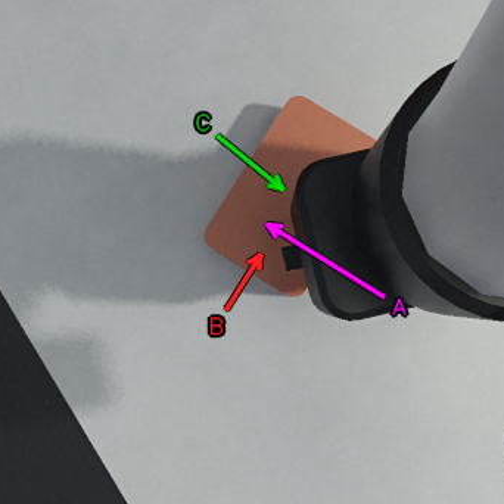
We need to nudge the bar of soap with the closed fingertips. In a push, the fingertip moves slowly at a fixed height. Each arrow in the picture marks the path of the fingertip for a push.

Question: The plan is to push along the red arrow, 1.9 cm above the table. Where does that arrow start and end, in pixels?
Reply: From (226, 308) to (260, 255)

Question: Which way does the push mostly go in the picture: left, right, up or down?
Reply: up

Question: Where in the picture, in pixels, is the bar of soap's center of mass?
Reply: (295, 198)

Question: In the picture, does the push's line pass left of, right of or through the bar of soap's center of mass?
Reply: Through it

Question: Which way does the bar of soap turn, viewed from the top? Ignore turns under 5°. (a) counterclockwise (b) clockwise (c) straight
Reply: c
